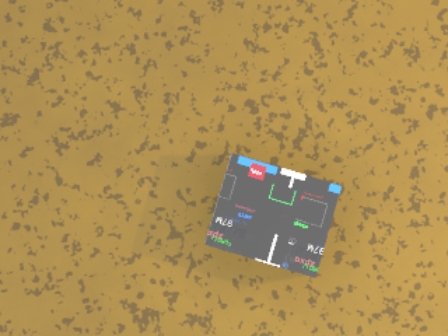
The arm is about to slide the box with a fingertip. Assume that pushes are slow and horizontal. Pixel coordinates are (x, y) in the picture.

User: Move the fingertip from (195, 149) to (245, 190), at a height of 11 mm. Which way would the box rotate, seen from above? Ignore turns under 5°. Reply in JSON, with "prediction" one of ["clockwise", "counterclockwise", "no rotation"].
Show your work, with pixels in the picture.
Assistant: In the picture, it goes mostly right.
The center of mass is at (272, 214).
The push's line passes through the center of mass.
Pushing right, through the center of mass, slides it with almost no turn.
Answer: {"prediction": "no rotation"}
